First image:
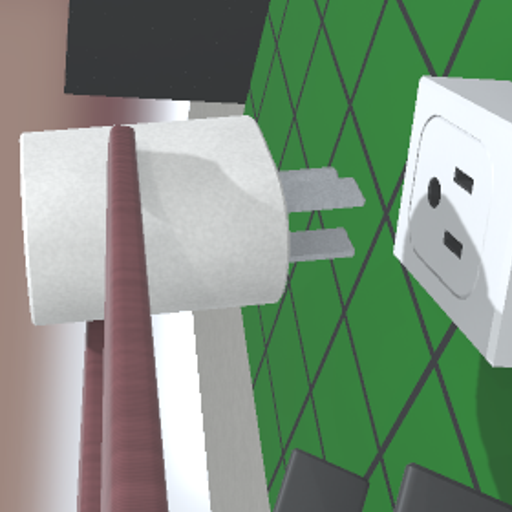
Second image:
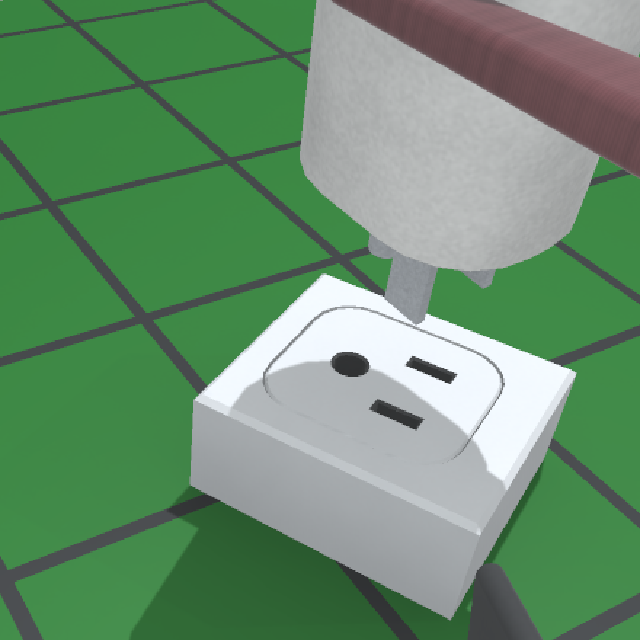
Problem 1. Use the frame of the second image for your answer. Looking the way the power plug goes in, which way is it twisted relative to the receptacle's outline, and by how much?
Clockwise, 21°
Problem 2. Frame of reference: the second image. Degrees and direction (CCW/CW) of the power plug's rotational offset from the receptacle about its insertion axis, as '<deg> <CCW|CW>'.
21 CW
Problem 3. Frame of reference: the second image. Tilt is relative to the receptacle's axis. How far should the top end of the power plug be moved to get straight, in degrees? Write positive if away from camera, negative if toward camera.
+8°
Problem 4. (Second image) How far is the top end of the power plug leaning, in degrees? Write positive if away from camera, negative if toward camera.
-8°
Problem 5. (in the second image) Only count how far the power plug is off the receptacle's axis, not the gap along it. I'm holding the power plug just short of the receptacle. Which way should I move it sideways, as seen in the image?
Left.
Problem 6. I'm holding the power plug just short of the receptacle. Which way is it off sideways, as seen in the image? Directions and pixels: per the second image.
Right.
